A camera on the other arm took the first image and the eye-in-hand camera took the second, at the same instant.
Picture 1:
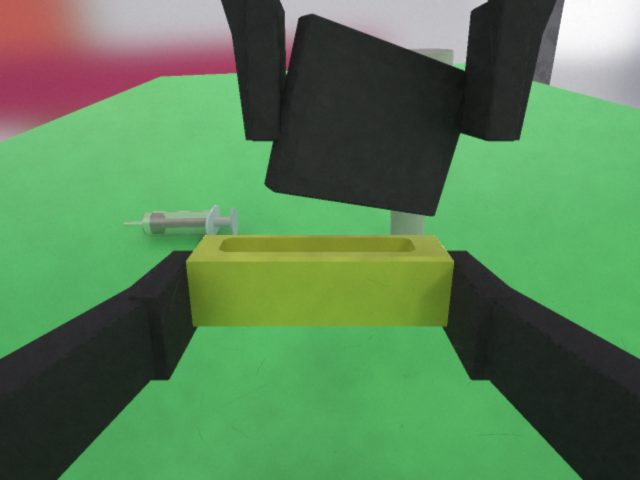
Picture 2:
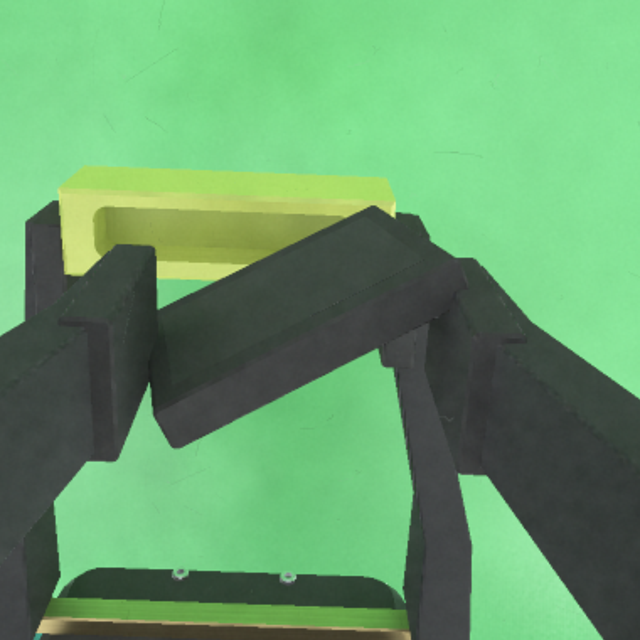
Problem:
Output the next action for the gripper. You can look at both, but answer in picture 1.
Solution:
Tilt the held object's tail end 13° to the left and 5° toward the viewer, pivoting on its leading end. Turn it 25° clockwise, as seen from its tail end. Move the held object 11 mm to the left and 3 mm away from the viewer. Then slide it straight in.

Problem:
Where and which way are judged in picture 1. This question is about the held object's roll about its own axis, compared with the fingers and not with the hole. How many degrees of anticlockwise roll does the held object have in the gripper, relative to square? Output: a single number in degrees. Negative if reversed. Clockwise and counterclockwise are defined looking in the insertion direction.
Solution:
26
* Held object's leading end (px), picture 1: [355, 202]
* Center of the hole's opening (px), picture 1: [317, 244]
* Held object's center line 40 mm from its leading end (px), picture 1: [394, 53]
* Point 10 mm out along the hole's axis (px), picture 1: [317, 211]
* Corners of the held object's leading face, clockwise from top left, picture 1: [265, 186], [419, 210], [433, 216], [274, 192]
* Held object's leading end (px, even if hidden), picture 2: [268, 275]
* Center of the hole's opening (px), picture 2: [223, 237]
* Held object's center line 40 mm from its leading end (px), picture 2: [316, 350]
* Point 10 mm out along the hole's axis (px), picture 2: [217, 253]
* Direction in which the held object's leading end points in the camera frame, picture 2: [-0.23, -0.27, 0.94]
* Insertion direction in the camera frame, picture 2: [0.00, -0.35, 0.94]
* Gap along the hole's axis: 14 mm
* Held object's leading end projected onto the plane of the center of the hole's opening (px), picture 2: [271, 252]
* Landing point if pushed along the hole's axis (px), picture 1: [354, 248]

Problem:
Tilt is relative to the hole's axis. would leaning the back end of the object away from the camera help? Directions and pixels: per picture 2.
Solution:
yes

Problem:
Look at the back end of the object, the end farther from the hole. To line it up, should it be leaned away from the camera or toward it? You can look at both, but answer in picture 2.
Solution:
Away
